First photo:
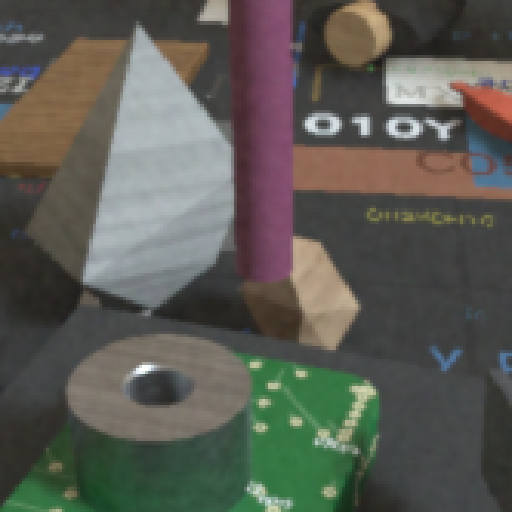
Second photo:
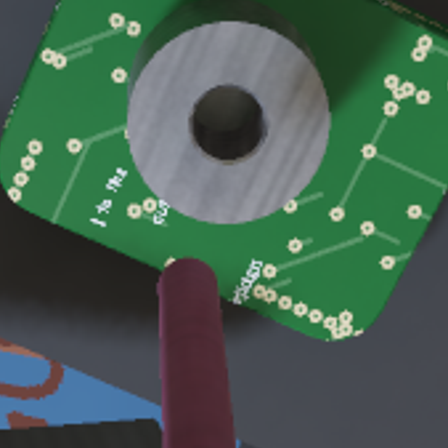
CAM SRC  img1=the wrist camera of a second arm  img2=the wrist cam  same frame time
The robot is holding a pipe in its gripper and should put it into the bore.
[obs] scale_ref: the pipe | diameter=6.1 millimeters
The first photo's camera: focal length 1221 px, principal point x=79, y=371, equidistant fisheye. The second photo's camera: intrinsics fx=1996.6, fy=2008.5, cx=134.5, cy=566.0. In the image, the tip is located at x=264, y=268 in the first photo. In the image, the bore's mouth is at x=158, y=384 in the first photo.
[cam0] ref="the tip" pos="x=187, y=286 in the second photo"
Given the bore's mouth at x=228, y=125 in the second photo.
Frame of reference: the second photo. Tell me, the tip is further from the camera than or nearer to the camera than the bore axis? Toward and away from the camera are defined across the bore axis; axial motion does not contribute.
Further

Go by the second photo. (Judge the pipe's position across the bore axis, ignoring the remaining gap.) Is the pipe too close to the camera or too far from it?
Too far

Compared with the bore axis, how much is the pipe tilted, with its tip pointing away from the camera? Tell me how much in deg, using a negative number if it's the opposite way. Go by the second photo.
0

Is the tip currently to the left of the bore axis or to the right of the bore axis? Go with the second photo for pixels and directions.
Left

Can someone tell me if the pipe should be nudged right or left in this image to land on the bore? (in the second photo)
It should be nudged right.
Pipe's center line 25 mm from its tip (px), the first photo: x=260, y=47
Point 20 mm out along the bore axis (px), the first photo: x=149, y=235
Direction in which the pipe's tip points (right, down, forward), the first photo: [0.08, 0.82, 0.56]
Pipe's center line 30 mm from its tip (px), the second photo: x=195, y=396
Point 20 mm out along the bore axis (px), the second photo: x=236, y=176
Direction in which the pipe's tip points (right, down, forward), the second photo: [0.00, -0.45, 0.89]
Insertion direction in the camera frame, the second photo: [0.00, -0.45, 0.89]
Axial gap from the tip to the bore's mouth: 17.8 mm
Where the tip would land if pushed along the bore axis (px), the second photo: x=184, y=233
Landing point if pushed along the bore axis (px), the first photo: x=264, y=402

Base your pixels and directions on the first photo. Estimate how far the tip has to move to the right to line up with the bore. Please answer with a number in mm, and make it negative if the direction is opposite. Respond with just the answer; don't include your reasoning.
-12.2

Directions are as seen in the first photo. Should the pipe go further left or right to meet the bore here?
left
